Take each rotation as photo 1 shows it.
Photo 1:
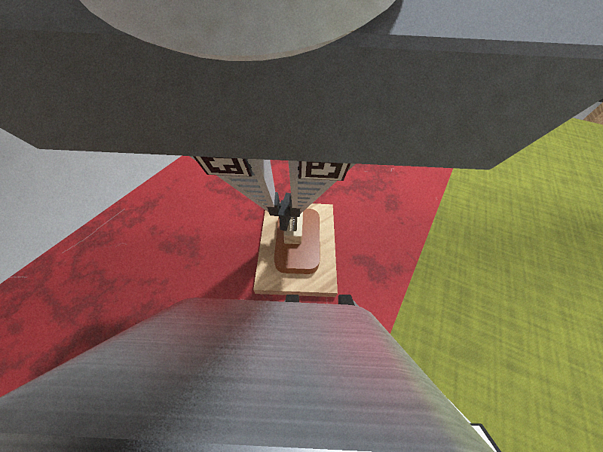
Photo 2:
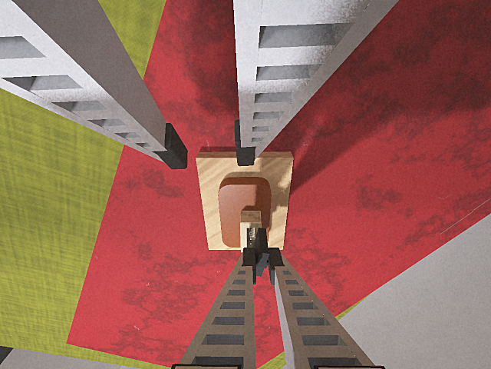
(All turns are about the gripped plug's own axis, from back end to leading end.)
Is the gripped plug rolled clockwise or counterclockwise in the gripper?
Clockwise

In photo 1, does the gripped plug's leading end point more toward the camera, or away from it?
Away

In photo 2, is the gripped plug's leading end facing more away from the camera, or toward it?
Away

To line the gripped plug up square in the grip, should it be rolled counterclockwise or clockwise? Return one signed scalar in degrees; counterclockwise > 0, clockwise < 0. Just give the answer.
+12
